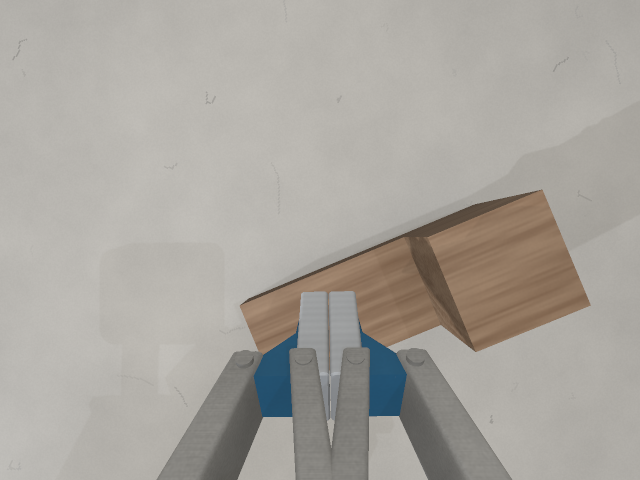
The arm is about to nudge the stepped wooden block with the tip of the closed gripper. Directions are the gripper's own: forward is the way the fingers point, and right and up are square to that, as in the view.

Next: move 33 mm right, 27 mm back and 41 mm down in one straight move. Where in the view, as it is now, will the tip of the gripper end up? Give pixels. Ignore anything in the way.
(430, 460)

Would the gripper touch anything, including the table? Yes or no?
No

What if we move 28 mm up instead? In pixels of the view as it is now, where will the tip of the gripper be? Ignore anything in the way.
(327, 245)

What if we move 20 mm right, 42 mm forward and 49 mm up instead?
(380, 131)

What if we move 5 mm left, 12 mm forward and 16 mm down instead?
(315, 321)

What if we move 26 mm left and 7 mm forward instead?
(254, 301)

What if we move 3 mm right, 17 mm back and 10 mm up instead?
(339, 334)

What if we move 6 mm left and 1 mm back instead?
(309, 318)
